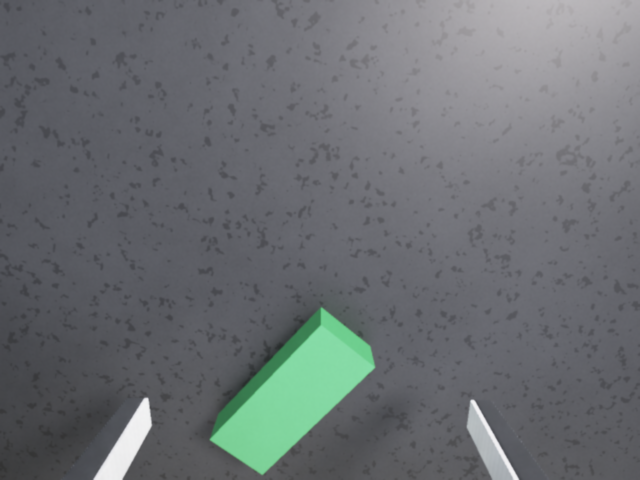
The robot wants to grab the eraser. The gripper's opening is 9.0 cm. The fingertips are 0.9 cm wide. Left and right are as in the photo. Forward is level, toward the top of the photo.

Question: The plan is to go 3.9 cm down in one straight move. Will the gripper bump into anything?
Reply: Yes.
